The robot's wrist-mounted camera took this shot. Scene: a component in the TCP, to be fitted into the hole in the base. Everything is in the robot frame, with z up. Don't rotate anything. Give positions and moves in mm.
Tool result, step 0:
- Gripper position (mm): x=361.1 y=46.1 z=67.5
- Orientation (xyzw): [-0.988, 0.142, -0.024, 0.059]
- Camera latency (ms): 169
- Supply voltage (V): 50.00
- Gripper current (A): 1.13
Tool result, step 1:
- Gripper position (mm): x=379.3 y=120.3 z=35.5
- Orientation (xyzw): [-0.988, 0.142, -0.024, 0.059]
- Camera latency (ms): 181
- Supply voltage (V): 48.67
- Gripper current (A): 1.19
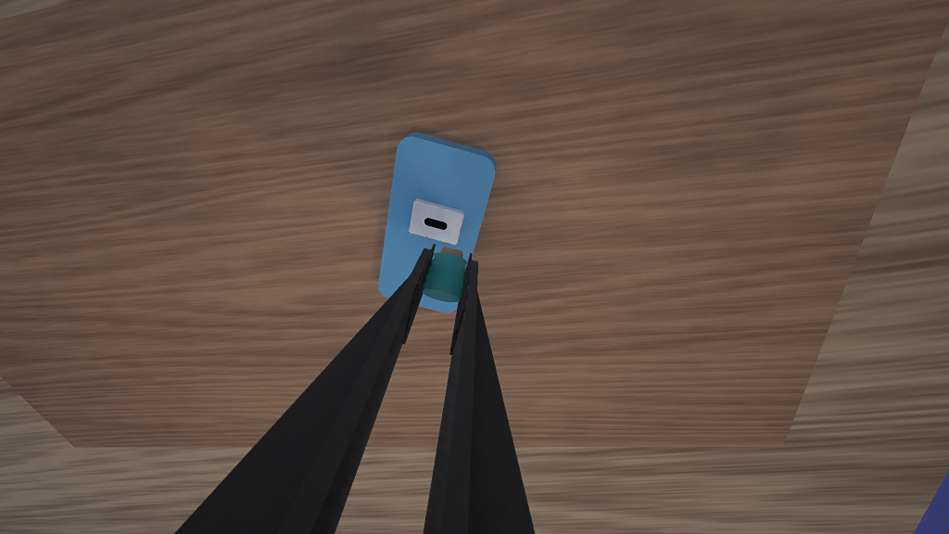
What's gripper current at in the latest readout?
1.19 A

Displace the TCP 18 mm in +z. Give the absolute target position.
x=379.3 y=120.3 z=53.5

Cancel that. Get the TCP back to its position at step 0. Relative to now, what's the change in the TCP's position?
x=-18.2 y=-74.2 z=32.0
